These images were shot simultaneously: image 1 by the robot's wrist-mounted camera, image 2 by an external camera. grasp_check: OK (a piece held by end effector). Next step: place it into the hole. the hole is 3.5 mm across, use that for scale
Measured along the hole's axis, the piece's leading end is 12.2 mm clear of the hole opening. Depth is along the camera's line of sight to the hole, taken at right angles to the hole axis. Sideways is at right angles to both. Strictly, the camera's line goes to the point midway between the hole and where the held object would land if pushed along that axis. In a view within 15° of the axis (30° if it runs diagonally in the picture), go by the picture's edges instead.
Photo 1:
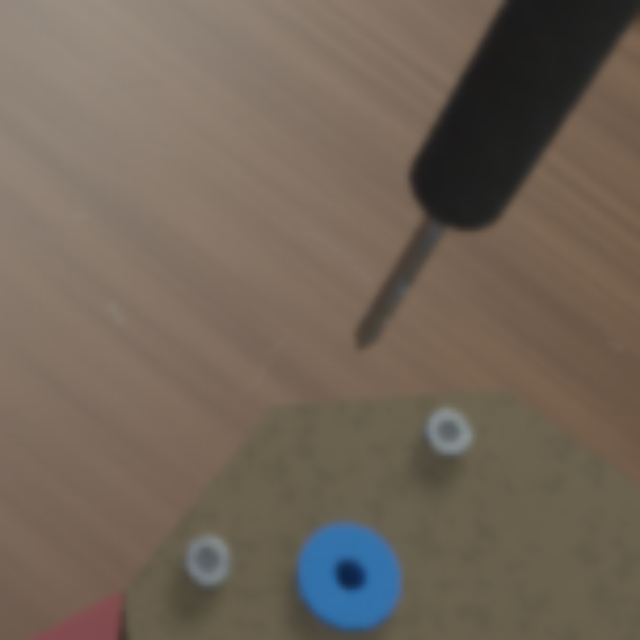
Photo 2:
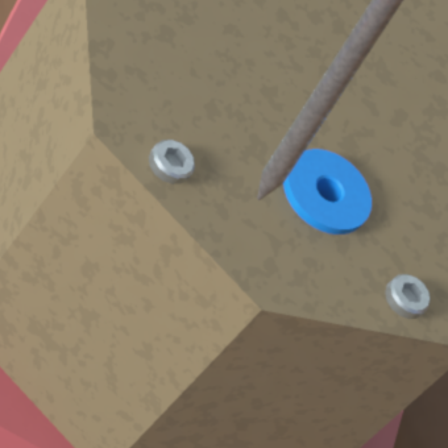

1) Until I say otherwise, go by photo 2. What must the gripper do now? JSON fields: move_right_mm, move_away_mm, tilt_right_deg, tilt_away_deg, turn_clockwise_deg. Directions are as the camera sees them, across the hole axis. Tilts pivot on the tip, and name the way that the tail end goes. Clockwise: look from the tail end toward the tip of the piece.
{"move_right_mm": 5.4, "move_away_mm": 21.1, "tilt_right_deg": 6, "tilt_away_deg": -2, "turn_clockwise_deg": 0}
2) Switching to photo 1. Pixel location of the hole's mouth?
(349, 575)
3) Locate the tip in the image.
(357, 349)
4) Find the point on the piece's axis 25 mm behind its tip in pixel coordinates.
(416, 254)
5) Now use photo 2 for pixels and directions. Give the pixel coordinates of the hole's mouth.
(330, 188)
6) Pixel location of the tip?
(258, 198)
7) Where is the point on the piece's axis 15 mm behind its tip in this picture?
(313, 114)
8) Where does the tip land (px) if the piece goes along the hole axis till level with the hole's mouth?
(210, 253)
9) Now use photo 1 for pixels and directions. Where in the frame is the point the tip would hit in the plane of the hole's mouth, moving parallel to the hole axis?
(343, 391)
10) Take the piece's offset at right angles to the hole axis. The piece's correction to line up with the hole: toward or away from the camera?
Toward
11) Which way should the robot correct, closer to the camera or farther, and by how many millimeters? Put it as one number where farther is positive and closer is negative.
-20 mm
